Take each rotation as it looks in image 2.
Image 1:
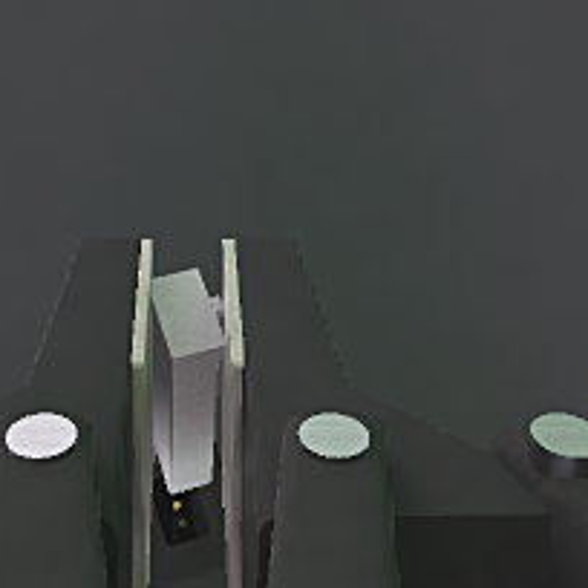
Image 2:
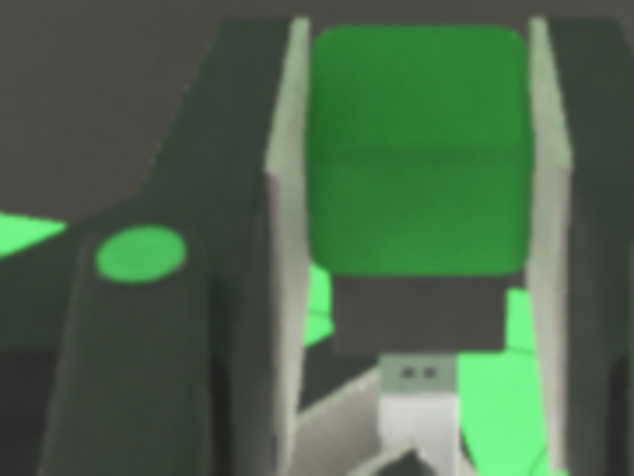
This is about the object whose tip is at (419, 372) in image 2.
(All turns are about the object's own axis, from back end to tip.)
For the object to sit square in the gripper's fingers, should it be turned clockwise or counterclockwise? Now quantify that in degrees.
17° counterclockwise
